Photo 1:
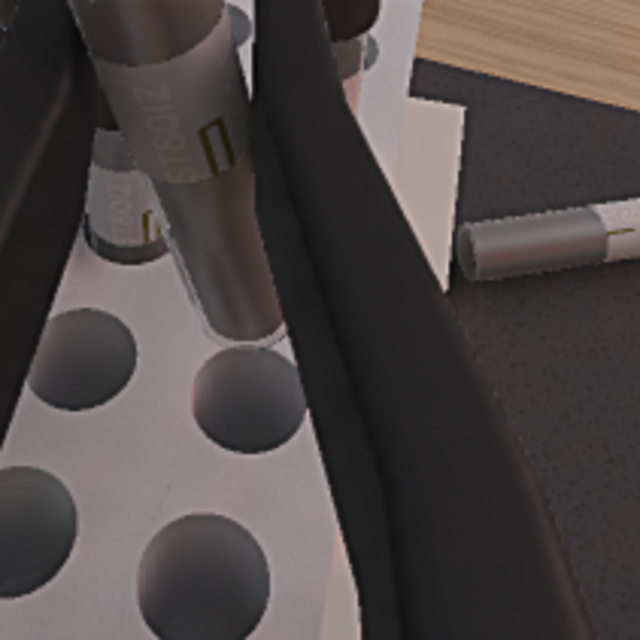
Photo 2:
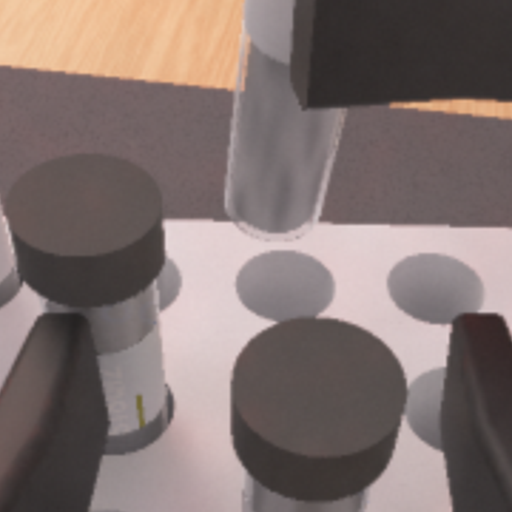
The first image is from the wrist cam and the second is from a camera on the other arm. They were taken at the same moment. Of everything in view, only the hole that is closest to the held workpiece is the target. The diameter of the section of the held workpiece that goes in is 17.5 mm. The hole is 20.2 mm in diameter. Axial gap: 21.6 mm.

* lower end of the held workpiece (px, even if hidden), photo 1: (250, 306)
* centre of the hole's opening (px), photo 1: (248, 397)
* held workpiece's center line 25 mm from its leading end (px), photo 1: (218, 210)
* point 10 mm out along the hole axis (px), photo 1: (250, 365)
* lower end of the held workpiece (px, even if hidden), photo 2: (272, 205)
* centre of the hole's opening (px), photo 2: (285, 285)
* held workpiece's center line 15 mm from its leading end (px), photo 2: (282, 150)
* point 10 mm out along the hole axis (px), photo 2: (288, 248)
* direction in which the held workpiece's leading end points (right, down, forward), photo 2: [-0.15, 0.45, 0.88]
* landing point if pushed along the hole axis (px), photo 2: (268, 288)
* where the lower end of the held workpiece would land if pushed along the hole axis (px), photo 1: (248, 377)
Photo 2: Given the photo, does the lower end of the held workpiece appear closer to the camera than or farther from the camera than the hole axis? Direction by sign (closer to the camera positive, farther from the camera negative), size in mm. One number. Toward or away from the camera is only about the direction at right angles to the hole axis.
1.1
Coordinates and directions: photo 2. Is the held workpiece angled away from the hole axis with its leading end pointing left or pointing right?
left
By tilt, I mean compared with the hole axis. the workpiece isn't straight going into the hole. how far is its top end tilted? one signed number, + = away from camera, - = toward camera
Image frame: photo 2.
-11.1°
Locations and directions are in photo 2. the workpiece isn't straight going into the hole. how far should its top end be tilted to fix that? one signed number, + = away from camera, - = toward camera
+11.1°
